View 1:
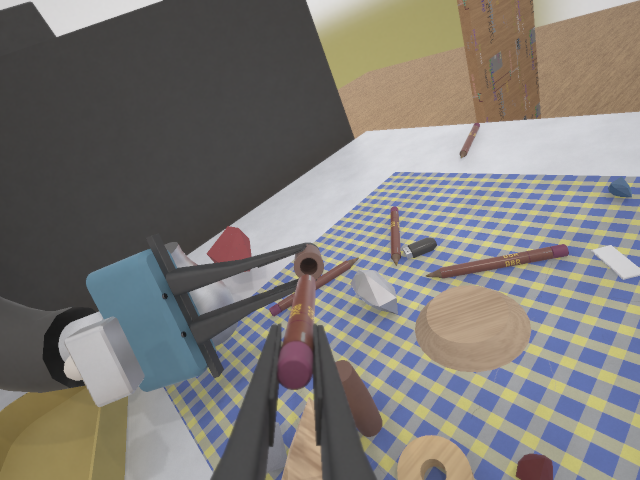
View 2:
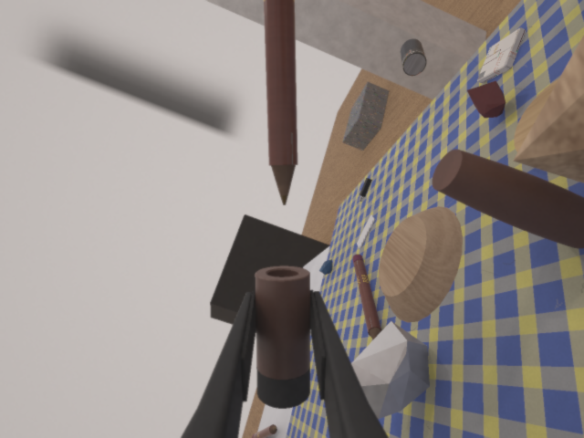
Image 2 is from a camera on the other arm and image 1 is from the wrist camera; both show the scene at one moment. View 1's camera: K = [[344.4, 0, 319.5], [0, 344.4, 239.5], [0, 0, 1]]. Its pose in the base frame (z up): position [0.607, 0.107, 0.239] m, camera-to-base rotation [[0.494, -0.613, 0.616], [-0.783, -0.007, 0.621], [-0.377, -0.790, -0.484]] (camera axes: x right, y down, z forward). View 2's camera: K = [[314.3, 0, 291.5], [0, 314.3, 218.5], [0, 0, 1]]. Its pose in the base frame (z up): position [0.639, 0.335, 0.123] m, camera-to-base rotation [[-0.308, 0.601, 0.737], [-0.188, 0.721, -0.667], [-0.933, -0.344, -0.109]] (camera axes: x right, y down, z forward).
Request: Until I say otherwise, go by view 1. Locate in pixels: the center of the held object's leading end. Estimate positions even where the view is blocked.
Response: (307, 277)
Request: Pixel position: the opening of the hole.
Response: (308, 266)
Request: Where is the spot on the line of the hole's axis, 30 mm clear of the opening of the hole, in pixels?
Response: (309, 276)
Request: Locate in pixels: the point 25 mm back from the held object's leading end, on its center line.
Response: (306, 288)
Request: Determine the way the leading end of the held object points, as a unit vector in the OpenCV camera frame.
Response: [0.00, -0.13, 0.99]
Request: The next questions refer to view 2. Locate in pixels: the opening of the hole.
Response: (282, 272)
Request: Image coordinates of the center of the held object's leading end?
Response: (284, 205)
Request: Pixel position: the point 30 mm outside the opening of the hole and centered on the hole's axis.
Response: (282, 196)
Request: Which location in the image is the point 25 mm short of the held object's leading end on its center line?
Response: (282, 138)
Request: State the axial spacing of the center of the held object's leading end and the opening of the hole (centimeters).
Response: 2.7
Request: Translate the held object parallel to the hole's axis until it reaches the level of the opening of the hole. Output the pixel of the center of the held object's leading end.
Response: (284, 273)
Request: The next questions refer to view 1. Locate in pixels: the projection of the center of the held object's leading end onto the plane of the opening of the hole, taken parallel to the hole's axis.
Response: (306, 268)
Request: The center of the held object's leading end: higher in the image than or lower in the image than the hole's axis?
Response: Lower
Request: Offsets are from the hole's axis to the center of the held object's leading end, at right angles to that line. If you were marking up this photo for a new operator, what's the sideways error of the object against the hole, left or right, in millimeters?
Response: Left, 1 mm
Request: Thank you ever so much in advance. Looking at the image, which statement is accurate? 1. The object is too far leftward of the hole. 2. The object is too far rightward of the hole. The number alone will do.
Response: 1
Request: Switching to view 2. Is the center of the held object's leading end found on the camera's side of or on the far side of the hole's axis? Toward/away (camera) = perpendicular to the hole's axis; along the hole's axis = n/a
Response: Camera's side
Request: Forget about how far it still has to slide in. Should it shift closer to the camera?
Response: No
